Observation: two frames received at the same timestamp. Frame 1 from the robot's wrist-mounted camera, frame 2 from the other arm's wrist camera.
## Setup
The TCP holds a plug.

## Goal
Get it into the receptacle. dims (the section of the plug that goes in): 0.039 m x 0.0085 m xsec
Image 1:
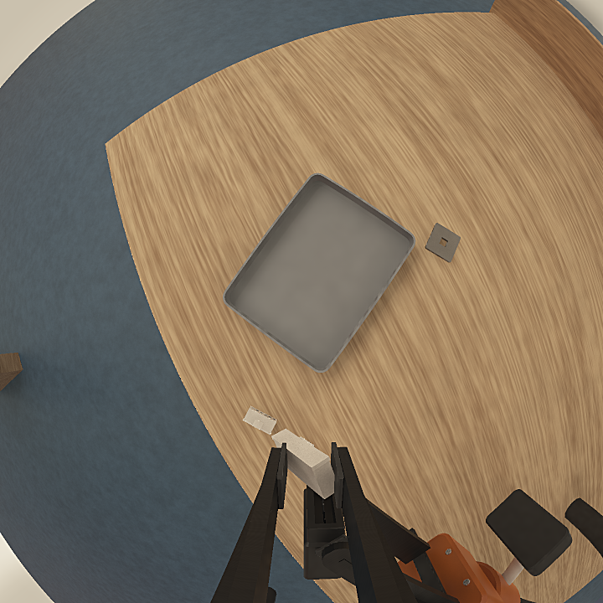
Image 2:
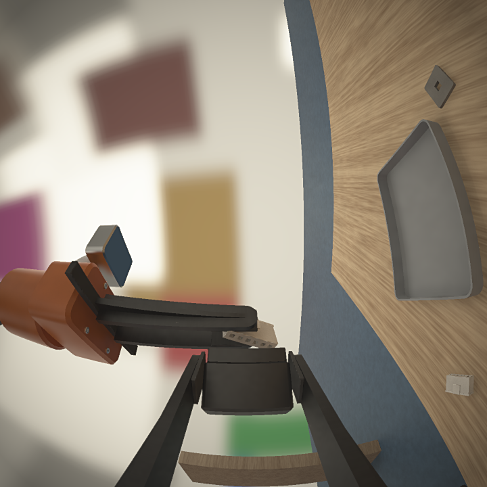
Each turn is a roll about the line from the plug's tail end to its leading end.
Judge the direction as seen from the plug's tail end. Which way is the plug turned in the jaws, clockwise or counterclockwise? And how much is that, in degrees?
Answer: counterclockwise, 31°
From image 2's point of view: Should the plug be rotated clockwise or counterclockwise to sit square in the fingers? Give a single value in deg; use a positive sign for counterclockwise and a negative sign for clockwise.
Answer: 31
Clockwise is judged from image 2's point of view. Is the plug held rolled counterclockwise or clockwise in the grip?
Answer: clockwise
